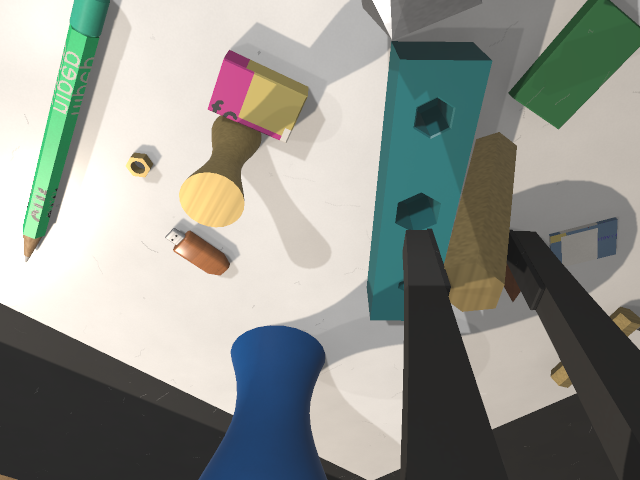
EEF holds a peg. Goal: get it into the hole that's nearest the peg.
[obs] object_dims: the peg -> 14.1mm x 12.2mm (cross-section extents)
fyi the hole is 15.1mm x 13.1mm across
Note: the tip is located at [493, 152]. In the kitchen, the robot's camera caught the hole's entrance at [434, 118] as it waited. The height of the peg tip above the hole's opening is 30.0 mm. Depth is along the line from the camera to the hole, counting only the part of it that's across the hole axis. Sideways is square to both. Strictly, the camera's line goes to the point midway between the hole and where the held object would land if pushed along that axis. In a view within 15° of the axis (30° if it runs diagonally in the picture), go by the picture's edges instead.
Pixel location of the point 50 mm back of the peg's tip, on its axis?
[476, 245]
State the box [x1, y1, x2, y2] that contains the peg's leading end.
[471, 132, 516, 171]
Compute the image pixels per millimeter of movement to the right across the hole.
2.9
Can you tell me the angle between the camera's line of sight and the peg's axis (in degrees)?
25°
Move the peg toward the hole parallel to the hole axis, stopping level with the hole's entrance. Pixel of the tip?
[468, 115]
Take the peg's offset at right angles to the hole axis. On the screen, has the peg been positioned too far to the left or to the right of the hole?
It has been positioned too far to the right.
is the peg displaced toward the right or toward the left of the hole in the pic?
toward the right
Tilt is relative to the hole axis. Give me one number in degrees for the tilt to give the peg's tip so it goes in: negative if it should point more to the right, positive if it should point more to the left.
+17°
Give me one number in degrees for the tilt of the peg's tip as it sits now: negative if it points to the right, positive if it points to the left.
-17°
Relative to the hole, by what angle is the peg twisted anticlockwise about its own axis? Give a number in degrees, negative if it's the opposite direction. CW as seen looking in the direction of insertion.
0
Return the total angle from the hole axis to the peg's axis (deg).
21°
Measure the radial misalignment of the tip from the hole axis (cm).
1.27 cm
